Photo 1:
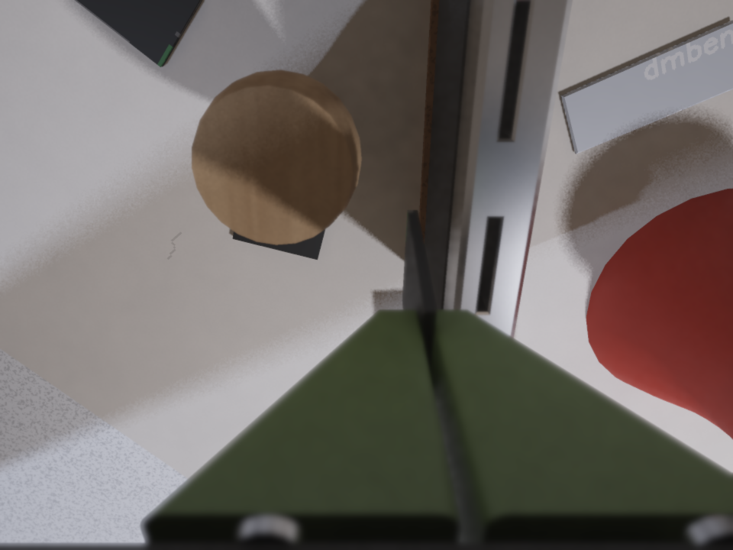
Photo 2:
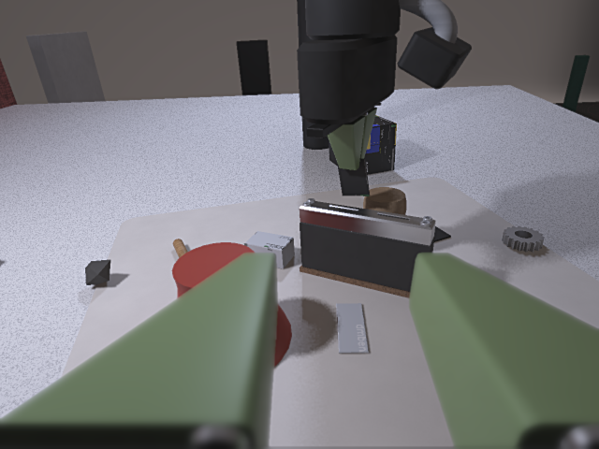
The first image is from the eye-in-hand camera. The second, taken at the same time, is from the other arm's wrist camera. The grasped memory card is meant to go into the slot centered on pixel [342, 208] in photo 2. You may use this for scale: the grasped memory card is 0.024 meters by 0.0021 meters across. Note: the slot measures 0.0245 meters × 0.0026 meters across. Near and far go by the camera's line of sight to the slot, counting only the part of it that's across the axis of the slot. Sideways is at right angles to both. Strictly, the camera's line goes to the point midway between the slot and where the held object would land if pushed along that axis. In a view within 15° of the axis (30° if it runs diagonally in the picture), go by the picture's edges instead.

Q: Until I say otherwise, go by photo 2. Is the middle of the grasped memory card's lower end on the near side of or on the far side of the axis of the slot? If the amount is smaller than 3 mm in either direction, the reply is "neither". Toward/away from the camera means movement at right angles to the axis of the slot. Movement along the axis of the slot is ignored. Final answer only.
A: far side
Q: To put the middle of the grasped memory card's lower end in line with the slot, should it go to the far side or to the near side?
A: near side
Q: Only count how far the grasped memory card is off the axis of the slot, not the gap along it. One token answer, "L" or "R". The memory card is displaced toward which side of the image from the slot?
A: R
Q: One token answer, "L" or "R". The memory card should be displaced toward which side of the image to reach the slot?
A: L
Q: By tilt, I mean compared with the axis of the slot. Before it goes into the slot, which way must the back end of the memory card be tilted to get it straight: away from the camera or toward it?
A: The back end must be tilted 3° toward the camera.
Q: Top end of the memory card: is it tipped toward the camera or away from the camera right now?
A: away
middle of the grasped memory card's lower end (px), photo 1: (409, 257)
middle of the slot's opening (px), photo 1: (488, 268)
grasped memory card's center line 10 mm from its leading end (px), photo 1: (413, 285)
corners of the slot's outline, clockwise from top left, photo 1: (489, 218), (501, 218), (488, 313), (477, 313)
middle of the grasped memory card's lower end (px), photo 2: (355, 195)
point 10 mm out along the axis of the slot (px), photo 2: (342, 197)
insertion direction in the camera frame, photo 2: [0.05, 0.88, 0.46]
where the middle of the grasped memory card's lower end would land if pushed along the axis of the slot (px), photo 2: (355, 200)
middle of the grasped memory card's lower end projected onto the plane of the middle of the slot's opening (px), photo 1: (407, 250)
